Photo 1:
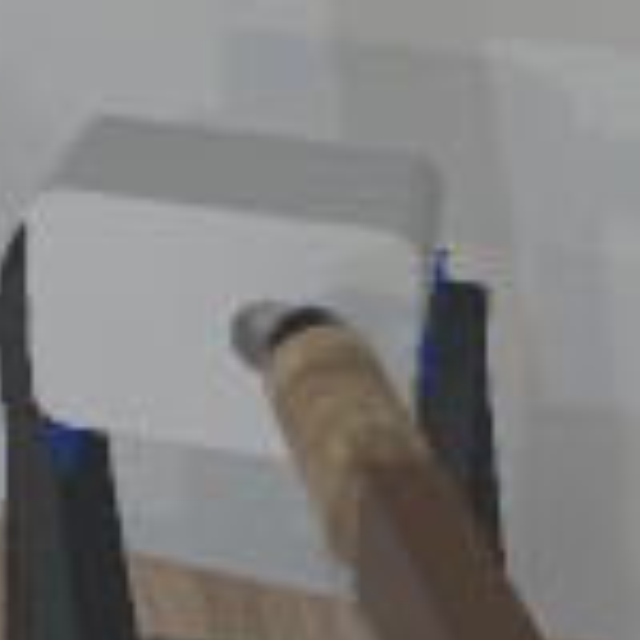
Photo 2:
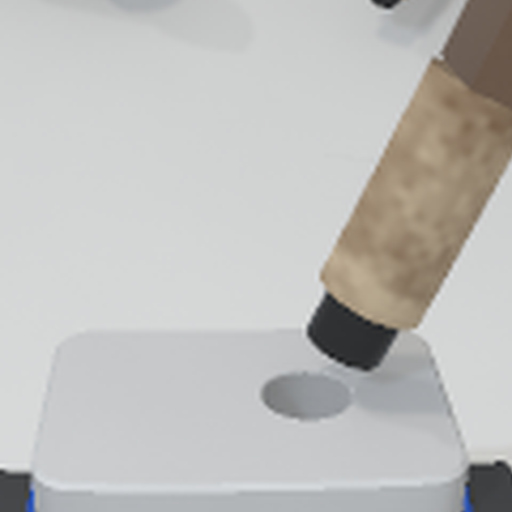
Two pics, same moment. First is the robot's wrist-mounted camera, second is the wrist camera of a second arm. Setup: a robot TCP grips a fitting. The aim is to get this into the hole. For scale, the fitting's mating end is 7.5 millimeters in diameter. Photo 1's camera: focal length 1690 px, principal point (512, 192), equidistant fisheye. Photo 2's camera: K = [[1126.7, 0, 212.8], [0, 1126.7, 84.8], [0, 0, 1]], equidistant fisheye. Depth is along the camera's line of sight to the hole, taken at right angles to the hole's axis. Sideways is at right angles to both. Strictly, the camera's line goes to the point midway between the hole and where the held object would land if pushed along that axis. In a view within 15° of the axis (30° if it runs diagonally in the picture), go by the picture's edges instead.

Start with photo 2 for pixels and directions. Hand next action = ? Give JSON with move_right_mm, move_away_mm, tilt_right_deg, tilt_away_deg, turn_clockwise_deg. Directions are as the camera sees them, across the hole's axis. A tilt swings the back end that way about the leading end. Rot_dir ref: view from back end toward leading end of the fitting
{"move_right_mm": -3.0, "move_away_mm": -2.7, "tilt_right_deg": -24, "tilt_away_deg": -5, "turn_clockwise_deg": 0}
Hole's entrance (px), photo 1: (275, 339)
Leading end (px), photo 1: (305, 343)
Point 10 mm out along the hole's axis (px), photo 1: (251, 402)
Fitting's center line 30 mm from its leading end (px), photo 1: (409, 553)
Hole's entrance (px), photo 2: (307, 393)
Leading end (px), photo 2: (342, 347)
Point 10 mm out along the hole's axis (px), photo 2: (311, 295)
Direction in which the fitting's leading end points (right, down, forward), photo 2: [-0.41, 0.88, 0.23]
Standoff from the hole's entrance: 3 mm
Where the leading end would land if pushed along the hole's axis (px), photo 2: (340, 378)
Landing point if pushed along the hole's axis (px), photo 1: (312, 322)

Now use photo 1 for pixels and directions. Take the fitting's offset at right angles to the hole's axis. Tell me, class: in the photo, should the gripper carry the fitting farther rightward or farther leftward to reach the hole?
It should carry it farther leftward.

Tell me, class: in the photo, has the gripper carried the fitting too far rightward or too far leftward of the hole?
It has carried it too far rightward.
